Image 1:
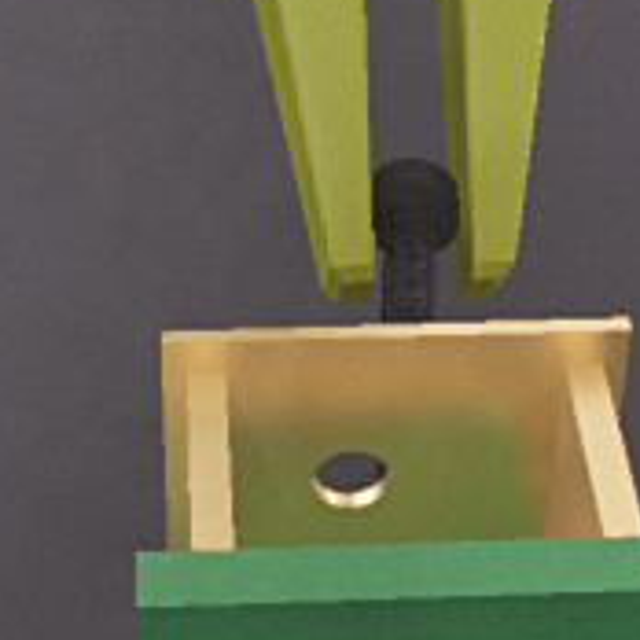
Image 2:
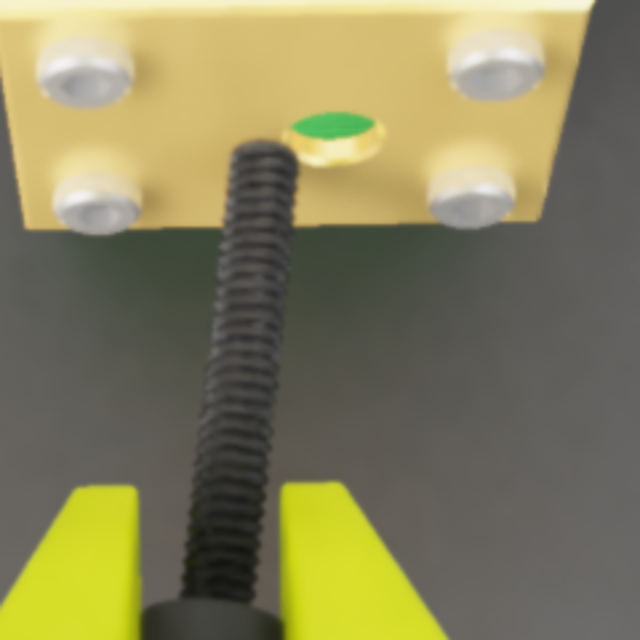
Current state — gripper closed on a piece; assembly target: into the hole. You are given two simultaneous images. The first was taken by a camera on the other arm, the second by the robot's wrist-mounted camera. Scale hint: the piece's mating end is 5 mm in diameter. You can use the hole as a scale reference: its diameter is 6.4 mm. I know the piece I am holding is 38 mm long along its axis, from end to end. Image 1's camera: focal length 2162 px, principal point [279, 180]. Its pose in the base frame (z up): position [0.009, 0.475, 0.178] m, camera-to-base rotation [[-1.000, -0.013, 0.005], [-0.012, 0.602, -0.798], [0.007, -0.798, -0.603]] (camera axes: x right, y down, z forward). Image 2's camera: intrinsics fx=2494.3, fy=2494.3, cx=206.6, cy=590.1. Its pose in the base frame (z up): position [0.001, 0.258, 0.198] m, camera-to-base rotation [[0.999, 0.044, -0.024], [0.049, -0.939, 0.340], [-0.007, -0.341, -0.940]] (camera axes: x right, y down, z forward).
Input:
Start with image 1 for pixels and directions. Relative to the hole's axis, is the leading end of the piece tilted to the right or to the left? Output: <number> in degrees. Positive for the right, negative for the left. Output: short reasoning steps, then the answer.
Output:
Leading end at [403, 471]
30 mm back along its center line: [410, 246]
If it were straight, that would be at [372, 248]
The difference has a component of 37.3 px to the right
At about 10.51 px/mm, that's 37.3 / 10.51 = 3.5 mm
Its back end leans asin(3.5 / 30) = 7° that way, so its leading end points to the left
Final answer: -7
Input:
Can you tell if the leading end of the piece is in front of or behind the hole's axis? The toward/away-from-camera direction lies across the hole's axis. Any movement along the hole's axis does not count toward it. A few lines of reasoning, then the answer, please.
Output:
Image 1: leading end at [403, 471], hole at [349, 464]
Image 2: leading end at [265, 155], hole at [333, 138]
Let g be the gap along the axis, d the offset away from image 1's camera, and s the offset to the right in image 1
s ≈ 4.4 mm
In image 1 it looks -1.0 mm out along the axis: 0.7 g - 0.71 d + 0.01 s = -1.0
In image 2 it looks 0.9 mm out along the axis: 0.86 g + 0.49 d - 0.09 s = 0.9
Solving: g = 0.4 mm, d = 1.9 mm
Final answer: behind
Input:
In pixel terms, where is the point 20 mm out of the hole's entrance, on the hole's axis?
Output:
[332, 309]
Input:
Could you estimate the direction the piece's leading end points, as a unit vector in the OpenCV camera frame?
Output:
[-0.07, 0.61, -0.79]
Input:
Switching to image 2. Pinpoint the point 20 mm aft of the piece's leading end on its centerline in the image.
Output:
[236, 423]
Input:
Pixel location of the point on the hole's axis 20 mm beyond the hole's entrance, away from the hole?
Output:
[343, 410]
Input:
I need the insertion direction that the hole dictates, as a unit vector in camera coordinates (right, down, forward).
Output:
[-0.02, -0.94, 0.34]
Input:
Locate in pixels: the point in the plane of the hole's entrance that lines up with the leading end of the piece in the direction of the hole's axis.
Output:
[265, 150]
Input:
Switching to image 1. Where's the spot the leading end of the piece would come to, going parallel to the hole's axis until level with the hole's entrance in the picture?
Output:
[403, 474]
